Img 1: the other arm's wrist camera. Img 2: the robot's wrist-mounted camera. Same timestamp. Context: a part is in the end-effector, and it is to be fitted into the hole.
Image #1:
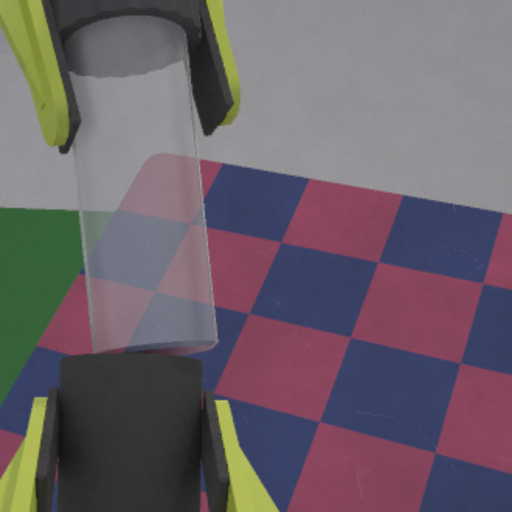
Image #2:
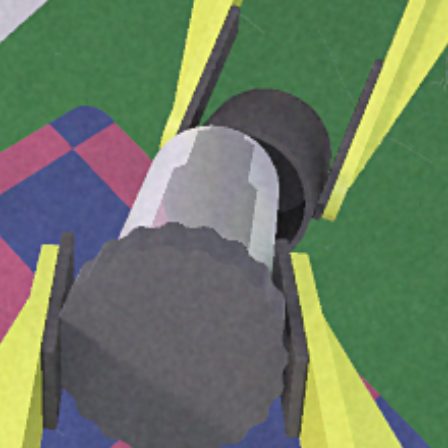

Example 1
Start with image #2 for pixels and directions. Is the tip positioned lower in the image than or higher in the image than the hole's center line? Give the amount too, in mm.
Higher, 3 mm
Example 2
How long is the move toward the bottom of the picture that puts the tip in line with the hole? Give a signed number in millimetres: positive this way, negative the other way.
3
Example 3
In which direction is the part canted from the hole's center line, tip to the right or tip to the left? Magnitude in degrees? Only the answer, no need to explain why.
Left, 7 degrees
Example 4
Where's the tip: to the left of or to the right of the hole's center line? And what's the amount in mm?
Left, 5 mm
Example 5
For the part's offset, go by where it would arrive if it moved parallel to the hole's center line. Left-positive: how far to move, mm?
-5 mm
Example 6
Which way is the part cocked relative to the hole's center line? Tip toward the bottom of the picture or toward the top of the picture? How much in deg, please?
Up, 1 degree
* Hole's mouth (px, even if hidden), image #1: (131, 361)
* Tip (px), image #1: (156, 354)
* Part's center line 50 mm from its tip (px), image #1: (132, 121)
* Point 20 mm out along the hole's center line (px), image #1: (132, 268)
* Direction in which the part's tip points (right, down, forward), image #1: [0.10, 0.99, -0.02]
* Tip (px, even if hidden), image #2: (212, 188)
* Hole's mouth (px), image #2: (236, 201)
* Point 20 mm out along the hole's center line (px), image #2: (216, 233)
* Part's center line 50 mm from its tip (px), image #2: (187, 284)
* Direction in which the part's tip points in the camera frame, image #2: [0.14, -0.37, 0.92]
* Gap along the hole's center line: 2 mm
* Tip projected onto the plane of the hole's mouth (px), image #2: (214, 186)
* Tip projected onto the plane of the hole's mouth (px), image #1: (155, 361)
